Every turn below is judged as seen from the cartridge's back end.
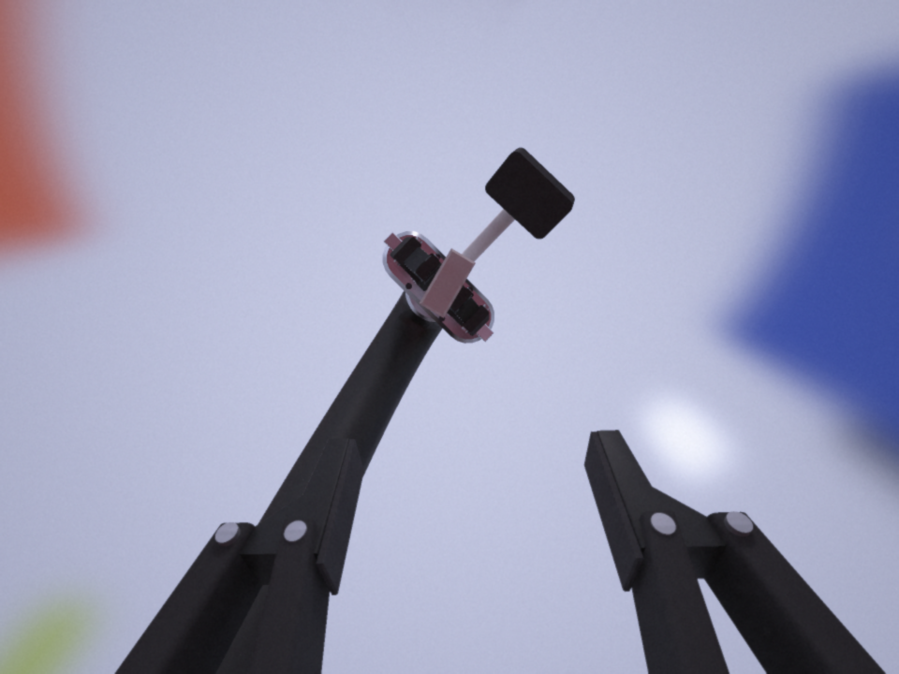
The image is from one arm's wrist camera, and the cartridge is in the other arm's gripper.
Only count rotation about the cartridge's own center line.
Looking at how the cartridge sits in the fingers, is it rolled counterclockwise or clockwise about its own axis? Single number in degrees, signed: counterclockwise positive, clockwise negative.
-14
